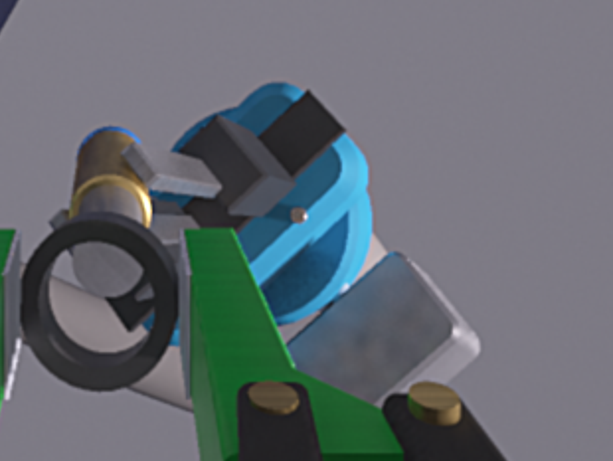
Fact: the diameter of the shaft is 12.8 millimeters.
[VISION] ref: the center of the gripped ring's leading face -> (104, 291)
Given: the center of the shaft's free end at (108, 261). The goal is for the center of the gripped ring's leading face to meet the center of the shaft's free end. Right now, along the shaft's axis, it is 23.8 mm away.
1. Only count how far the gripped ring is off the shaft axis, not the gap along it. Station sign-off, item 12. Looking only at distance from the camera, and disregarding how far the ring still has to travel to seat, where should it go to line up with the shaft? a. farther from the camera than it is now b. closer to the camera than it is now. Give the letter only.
a
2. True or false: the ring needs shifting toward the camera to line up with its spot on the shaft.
False
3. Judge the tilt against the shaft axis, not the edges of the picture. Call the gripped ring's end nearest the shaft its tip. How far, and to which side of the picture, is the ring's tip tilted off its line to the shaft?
10° to the right
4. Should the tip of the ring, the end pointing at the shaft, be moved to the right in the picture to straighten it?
No
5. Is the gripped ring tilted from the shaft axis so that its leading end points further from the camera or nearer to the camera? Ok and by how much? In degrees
9° further
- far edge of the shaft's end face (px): (106, 297)
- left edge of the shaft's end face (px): (72, 259)
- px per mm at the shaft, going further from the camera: 5.6
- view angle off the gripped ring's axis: 19°
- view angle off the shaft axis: 23°
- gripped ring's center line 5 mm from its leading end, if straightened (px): (103, 307)
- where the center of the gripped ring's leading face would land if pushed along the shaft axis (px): (106, 229)
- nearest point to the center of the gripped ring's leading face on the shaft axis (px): (105, 329)
